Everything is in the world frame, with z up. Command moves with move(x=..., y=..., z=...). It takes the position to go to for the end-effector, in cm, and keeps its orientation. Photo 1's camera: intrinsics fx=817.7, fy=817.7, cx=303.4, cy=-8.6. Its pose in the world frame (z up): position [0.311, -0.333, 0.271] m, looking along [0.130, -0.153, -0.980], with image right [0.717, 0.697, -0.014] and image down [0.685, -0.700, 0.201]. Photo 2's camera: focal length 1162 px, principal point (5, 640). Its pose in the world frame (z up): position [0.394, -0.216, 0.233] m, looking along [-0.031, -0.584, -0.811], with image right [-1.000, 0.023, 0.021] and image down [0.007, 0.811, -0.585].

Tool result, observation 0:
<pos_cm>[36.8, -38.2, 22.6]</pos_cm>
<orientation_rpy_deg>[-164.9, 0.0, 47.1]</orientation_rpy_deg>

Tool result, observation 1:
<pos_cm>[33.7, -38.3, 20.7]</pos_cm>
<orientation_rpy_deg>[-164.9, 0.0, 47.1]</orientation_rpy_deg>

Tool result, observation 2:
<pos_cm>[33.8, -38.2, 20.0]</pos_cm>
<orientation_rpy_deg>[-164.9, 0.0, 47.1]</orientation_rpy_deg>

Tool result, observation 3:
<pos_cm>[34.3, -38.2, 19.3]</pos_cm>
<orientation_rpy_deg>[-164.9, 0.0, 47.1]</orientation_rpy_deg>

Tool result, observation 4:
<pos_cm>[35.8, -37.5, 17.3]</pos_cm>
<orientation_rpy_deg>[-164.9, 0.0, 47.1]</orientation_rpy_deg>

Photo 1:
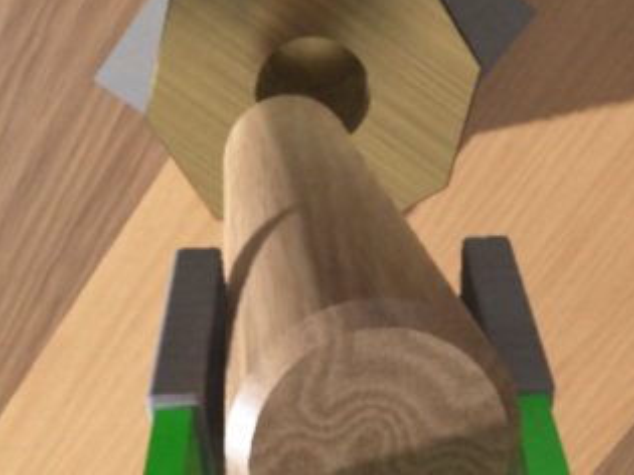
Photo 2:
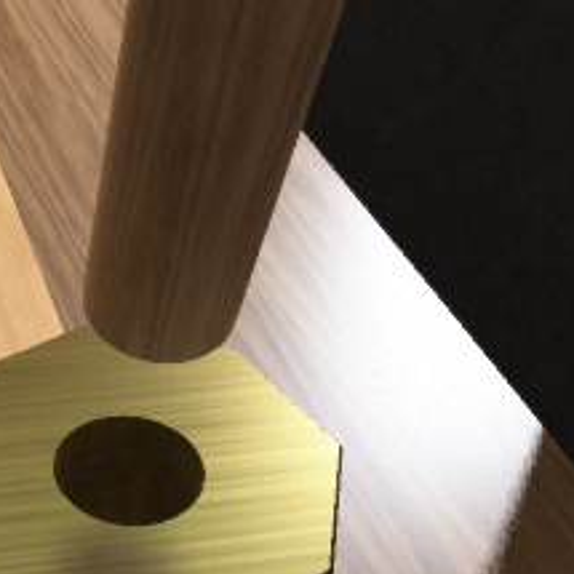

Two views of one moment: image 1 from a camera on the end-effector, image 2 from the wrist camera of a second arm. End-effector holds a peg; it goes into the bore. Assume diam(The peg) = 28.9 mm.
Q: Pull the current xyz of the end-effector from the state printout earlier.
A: [35.8, -37.5, 17.3]

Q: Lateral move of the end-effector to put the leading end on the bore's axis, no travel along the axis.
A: move(x=36.0, y=-36.9, z=17.3)

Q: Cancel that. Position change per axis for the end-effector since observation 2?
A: [2.0, 0.7, -2.7]
